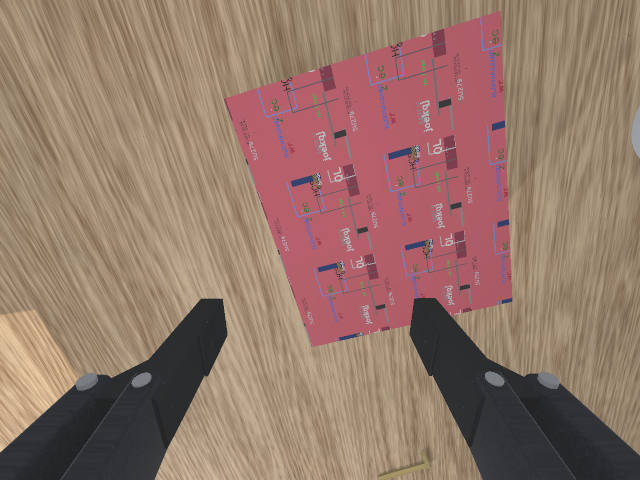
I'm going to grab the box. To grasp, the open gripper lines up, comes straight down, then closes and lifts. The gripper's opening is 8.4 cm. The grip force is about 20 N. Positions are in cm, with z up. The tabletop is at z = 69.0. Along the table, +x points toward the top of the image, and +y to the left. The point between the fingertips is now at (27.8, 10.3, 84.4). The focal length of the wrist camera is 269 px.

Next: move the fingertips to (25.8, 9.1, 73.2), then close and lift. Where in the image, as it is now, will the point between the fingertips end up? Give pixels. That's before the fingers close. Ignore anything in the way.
(332, 259)

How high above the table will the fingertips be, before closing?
4.2 cm

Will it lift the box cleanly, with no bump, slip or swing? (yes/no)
no
